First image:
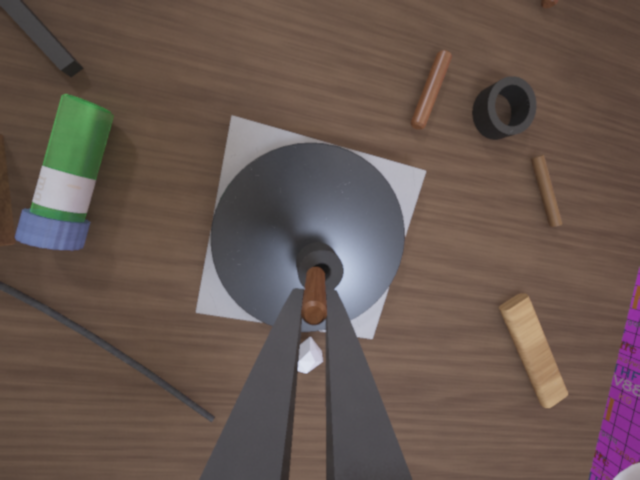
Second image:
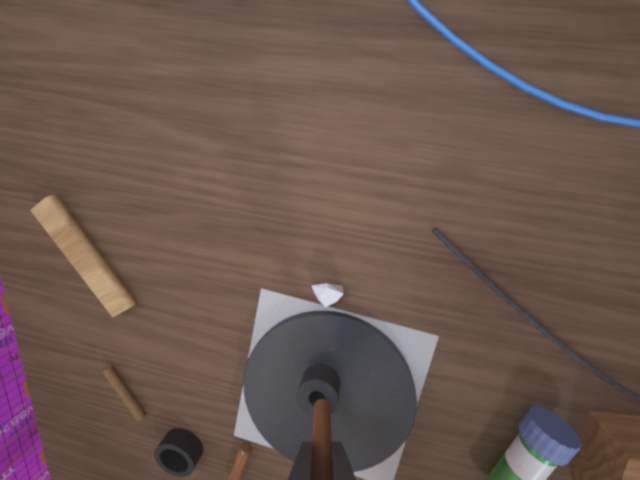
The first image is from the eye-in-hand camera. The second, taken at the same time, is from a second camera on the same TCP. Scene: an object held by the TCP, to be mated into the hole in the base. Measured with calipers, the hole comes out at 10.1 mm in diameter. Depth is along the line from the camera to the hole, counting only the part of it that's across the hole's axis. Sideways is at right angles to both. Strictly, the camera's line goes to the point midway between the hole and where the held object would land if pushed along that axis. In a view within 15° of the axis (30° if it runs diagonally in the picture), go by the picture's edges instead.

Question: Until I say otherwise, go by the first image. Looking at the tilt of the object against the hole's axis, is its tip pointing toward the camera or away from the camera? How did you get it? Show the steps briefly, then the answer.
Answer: Tip at x=315, y=274
30 mm back along its center line: x=314, y=295
If it were straight, that would be at x=325, y=301
The difference has a component of 8.2 px toward the camera
At about 2.19 px/mm, that's 8.2 / 2.19 = 3.7 mm
Its tail end leans asin(3.7 / 30) = 7° that way, so its tip points away from the camera
Final answer: Away
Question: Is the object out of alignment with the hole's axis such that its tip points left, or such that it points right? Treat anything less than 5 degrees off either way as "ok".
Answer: Right
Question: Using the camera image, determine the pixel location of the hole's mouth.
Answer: x=321, y=272
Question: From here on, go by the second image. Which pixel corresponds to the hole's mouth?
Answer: x=317, y=399
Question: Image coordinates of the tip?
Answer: x=322, y=404
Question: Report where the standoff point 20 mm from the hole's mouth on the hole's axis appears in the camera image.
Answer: x=310, y=426
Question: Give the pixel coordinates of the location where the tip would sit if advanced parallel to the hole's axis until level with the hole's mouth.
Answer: x=323, y=400
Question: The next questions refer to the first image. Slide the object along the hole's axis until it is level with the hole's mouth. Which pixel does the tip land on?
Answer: x=314, y=272
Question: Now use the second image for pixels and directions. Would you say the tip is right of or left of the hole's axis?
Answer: Right
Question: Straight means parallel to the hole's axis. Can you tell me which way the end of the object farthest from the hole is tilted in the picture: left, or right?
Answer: Right
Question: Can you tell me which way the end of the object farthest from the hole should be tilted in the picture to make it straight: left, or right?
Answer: Left
